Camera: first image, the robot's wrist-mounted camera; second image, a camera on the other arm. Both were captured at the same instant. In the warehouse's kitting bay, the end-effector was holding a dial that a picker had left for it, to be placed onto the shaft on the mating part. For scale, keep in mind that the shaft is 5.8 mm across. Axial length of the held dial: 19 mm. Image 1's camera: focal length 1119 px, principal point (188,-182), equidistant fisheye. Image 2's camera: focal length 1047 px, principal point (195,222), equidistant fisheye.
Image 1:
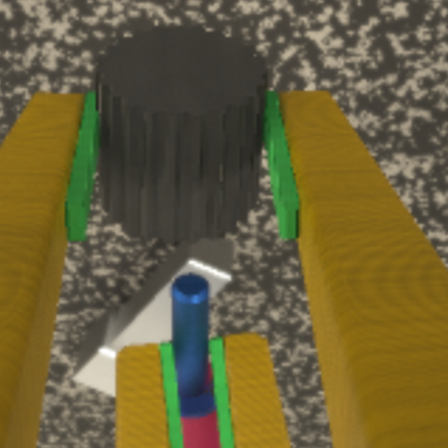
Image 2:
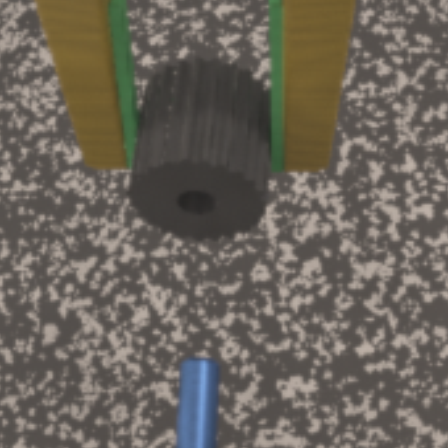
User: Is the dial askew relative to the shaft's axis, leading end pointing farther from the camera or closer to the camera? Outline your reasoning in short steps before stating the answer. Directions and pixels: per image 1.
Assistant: Leading end at (178,192)
10 mm back along its center line: (180,130)
If it were straight, that would be at (177,141)
The difference has a component of 11.7 px farther from the camera
At about 5.82 px/mm, that's 11.7 / 5.82 = 2.0 mm
Its rear end leans asin(2.0 / 10) = 12° that way, so its leading end points closer to the camera
So: Closer
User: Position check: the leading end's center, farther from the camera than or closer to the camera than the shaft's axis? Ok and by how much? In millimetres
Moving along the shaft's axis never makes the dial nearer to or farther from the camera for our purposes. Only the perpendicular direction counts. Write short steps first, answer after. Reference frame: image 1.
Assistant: Image 1: leading end at (178,192), shaft at (190,285)
Image 2: leading end at (196,202), shaft at (200,360)
Let g be the gap along the axis, d the offset away from image 1's camera, and s the offset to the right in image 1
s ≈ -1.6 mm
In image 1 it looks 12.3 mm out along the axis: 0.58 g + 0.82 d + 0.01 s = 12.3
In image 2 it looks 23.2 mm out along the axis: 0.97 g - 0.25 d + 0.02 s = 23.2
Solving: g = 23.5 mm, d = -1.6 mm
So: Closer, 1.6 mm
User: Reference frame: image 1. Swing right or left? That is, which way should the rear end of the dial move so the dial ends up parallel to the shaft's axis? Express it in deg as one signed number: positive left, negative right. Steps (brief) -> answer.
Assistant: Leading end at (178,192)
10 mm back along its center line: (180,130)
If it were straight, that would be at (177,141)
The difference has a component of 2.5 px right
At about 7.98 px/mm, that's 2.5 / 7.98 = 0.3 mm
Its rear end leans asin(0.3 / 10) = 2° that way, so its leading end points left
So: 2
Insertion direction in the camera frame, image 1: [0.00, 0.86, 0.52]
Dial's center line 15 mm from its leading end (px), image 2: (206,124)
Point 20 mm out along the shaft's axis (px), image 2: (207,229)
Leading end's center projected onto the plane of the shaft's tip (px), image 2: (188,357)
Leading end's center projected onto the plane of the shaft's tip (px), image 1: (179,293)
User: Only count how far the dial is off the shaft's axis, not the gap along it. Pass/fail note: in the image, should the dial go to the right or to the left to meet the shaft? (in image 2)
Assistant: To the right
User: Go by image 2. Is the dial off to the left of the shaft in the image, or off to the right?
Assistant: It's off to the left.
